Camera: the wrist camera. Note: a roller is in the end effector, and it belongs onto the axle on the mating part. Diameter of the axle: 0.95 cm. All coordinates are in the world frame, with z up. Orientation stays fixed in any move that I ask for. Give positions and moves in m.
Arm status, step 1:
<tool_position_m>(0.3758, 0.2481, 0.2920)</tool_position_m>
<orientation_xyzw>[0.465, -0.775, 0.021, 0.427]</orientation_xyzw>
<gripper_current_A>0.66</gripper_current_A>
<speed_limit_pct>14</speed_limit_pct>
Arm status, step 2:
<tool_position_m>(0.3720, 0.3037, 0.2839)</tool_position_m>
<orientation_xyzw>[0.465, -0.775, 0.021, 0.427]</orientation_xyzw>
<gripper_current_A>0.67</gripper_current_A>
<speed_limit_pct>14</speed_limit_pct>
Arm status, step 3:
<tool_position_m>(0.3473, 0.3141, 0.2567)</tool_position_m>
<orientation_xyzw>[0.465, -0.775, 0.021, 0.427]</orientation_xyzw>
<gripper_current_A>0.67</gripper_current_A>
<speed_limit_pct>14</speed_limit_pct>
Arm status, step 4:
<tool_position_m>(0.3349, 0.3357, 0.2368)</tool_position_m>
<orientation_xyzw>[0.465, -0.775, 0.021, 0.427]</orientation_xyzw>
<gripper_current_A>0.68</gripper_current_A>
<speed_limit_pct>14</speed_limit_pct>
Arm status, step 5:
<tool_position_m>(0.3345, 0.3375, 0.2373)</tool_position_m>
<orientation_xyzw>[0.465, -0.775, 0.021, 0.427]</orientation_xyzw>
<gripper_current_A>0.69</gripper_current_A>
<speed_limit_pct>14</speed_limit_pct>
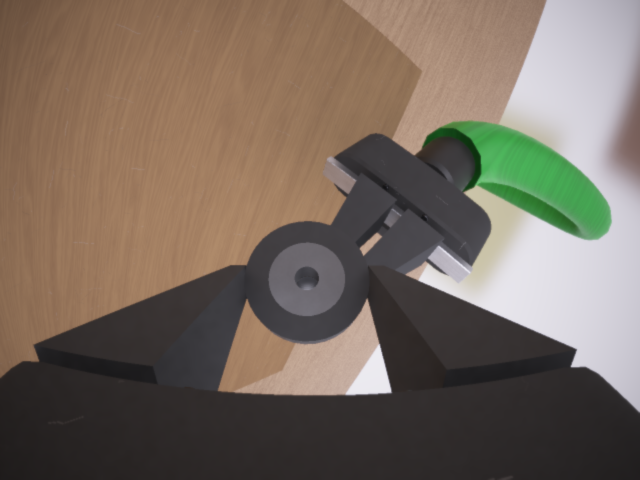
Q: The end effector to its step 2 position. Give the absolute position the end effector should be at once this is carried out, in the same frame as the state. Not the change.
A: (0.3720, 0.3037, 0.2839)
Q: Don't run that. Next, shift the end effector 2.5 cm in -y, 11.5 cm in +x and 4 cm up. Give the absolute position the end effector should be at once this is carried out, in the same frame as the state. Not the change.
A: (0.4495, 0.3125, 0.2773)
